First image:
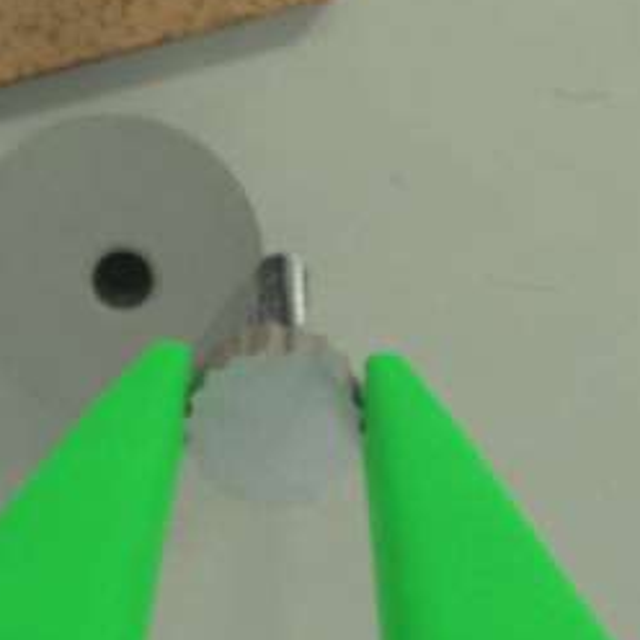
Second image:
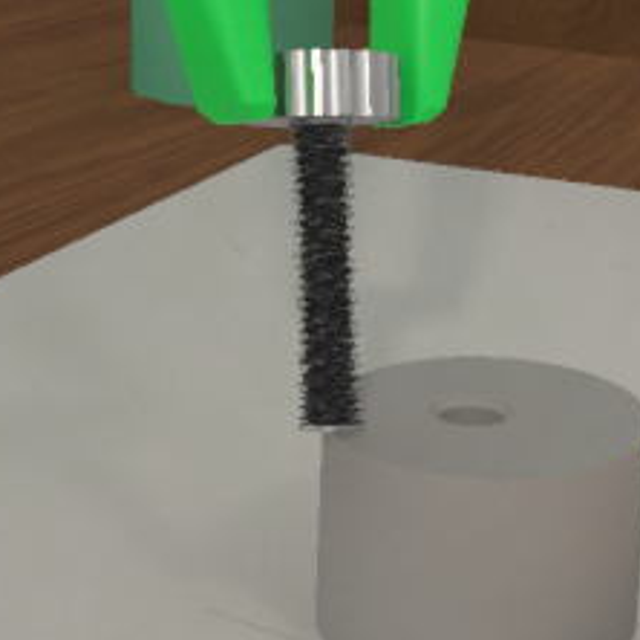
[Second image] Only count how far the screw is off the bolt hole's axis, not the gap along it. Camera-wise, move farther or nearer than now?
Farther

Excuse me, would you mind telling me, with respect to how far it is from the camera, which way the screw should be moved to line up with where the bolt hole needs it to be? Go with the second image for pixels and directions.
Farther from the camera

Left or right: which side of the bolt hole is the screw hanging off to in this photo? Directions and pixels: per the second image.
left

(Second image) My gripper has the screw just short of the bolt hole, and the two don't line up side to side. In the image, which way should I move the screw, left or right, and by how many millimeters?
Right, 17.3 mm

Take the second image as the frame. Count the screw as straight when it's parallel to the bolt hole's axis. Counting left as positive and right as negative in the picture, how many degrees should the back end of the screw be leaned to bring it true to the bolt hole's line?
-5°

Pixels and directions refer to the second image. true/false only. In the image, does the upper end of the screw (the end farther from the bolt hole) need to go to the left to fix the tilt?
false

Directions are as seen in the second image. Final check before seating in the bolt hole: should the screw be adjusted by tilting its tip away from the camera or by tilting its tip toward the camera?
It should be adjusted by tilting its tip 17° away from the camera.

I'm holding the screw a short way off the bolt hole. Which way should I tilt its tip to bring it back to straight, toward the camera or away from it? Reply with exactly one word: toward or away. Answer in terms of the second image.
away
